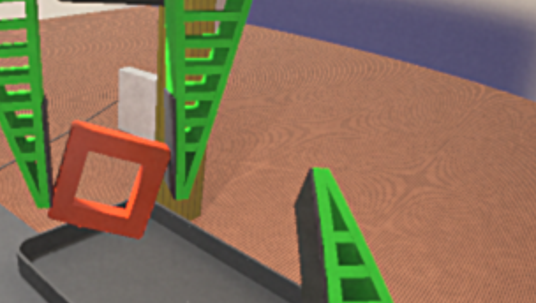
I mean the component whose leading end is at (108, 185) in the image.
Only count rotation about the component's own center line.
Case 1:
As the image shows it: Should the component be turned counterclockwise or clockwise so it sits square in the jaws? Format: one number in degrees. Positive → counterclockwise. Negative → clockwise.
19
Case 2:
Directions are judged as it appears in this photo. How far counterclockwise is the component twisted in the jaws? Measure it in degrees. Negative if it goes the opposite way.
-19
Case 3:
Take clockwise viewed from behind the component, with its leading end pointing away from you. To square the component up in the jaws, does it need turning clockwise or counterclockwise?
clockwise
